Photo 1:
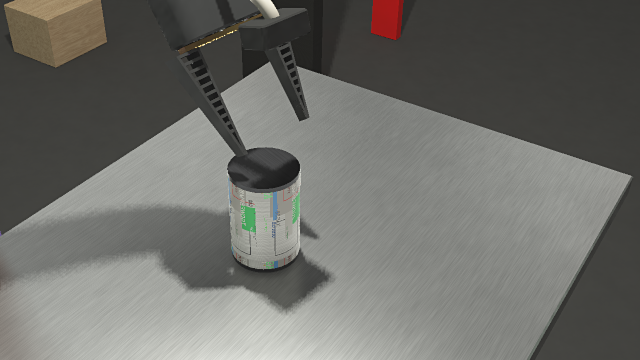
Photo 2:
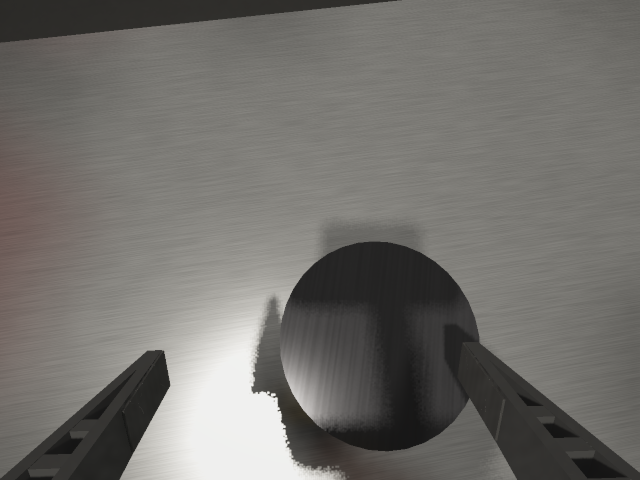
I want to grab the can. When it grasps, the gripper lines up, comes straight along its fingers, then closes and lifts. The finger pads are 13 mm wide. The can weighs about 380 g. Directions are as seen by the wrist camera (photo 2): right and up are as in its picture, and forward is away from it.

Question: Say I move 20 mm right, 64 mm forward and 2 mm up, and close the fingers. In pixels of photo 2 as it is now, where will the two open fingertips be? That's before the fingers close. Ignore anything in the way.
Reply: (268, 312) and (446, 308)

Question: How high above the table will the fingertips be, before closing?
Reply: 72 mm

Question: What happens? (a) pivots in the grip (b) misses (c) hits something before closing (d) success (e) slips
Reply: d

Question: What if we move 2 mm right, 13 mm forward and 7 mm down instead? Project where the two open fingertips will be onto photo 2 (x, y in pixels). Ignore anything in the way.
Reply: (191, 374) and (449, 367)

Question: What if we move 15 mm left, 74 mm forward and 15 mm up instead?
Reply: (203, 285) and (371, 281)

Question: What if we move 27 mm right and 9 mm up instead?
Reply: (260, 336) and (550, 329)
